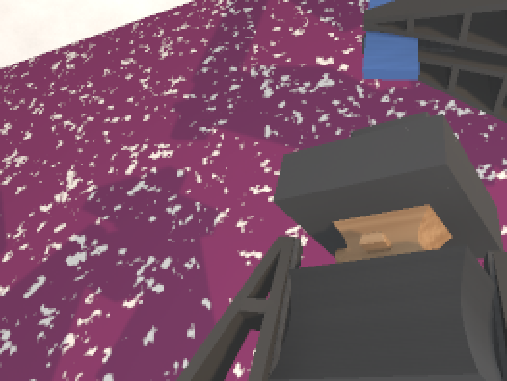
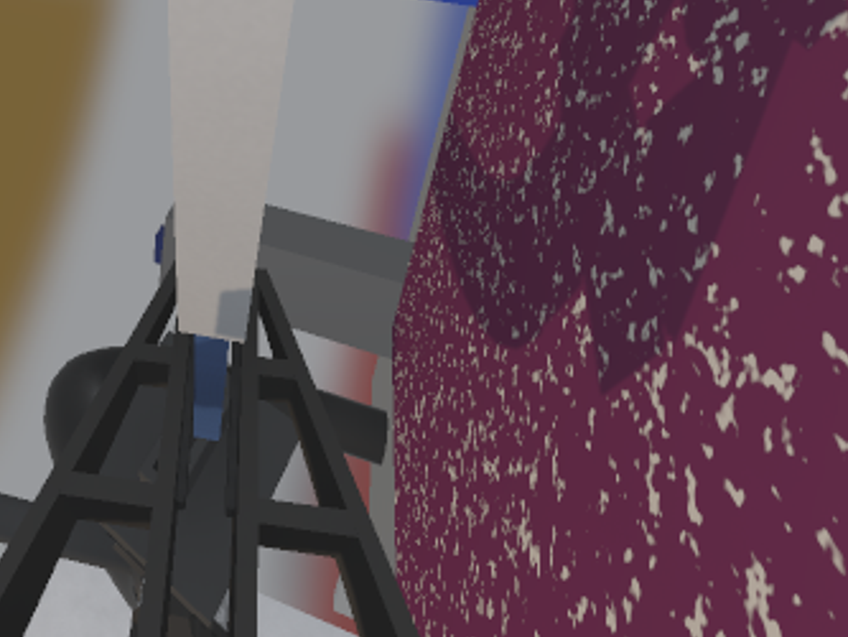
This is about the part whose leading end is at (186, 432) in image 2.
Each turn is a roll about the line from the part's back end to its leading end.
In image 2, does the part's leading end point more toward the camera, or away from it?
toward
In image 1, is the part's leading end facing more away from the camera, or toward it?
away
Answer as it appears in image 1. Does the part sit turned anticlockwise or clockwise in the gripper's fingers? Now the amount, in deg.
anticlockwise, 25 deg
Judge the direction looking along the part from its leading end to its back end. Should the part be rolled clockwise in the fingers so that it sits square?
no
